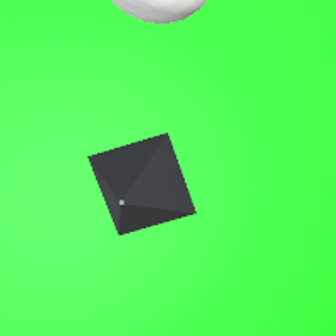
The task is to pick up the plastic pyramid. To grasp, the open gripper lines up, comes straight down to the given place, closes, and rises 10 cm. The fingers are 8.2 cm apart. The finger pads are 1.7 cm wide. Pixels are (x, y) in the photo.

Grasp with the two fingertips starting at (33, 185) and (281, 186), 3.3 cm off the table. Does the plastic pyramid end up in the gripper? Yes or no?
No
